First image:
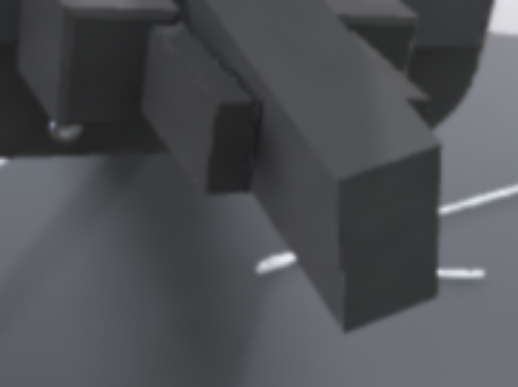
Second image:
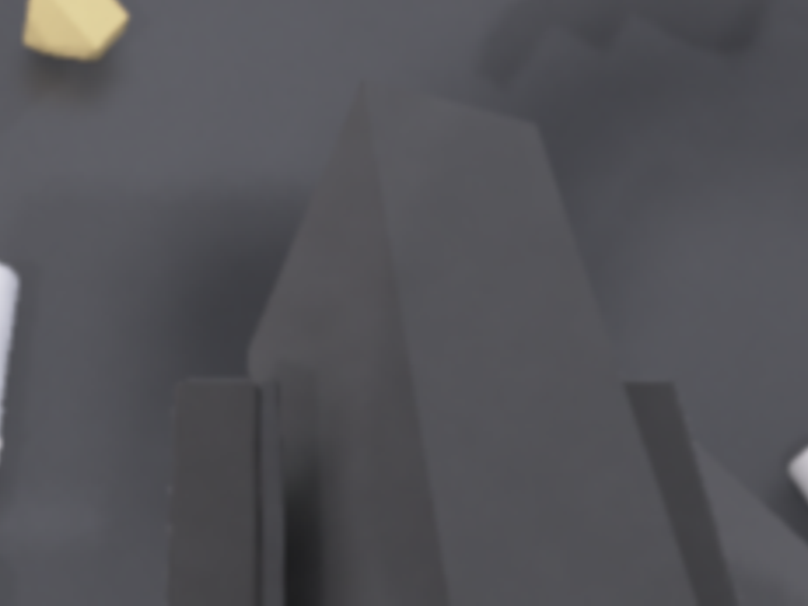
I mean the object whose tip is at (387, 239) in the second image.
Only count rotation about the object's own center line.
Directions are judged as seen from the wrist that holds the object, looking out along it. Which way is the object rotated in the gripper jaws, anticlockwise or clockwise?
Clockwise

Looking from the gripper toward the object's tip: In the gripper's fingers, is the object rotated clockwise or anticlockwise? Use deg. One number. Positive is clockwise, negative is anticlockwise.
+18
